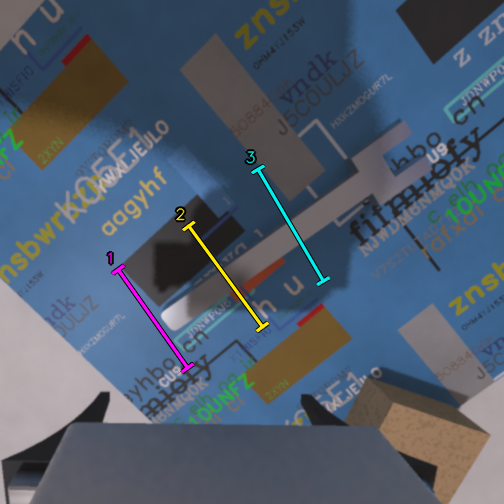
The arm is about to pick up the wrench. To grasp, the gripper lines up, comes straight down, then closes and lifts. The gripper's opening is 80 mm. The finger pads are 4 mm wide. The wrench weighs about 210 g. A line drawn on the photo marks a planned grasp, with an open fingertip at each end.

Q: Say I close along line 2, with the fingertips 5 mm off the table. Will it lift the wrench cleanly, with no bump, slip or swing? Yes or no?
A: Yes
